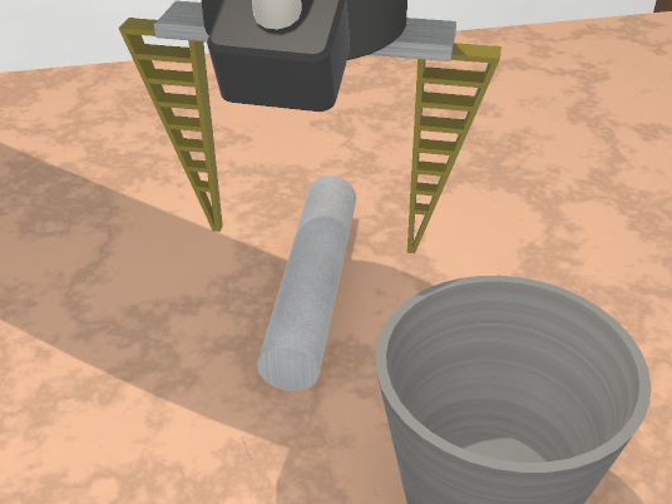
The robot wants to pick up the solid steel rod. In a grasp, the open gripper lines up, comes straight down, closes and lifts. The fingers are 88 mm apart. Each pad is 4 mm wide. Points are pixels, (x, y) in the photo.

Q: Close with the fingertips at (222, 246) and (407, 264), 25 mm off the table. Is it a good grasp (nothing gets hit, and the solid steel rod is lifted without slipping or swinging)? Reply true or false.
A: false
